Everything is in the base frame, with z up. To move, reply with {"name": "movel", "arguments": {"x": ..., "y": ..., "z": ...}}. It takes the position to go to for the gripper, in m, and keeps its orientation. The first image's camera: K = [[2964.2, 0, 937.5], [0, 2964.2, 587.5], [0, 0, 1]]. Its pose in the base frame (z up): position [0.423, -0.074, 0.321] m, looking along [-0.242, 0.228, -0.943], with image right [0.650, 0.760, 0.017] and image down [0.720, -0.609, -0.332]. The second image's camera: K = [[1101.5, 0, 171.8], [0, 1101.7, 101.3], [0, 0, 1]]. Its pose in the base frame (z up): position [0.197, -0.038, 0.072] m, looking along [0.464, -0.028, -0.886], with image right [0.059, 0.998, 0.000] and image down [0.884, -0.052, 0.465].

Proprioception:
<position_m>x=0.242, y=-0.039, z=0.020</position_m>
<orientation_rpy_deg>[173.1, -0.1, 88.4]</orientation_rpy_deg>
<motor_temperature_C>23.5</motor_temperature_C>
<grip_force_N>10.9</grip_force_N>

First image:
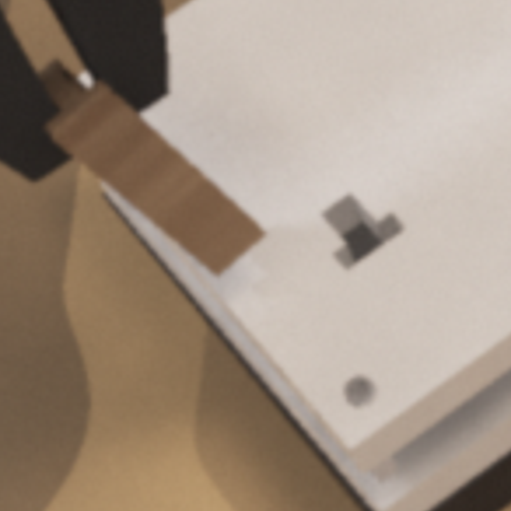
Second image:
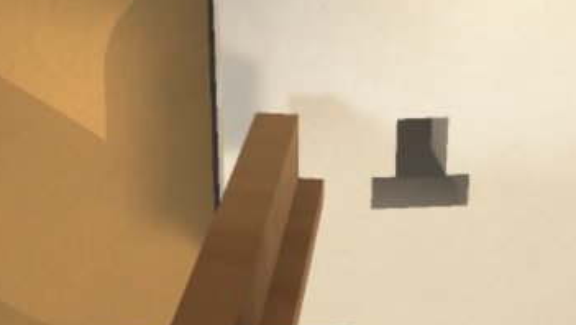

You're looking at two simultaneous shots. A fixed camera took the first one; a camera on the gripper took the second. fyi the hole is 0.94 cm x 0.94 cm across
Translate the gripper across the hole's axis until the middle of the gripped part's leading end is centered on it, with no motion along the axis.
{"name": "movel", "arguments": {"x": 0.247, "y": -0.025, "z": 0.021}}
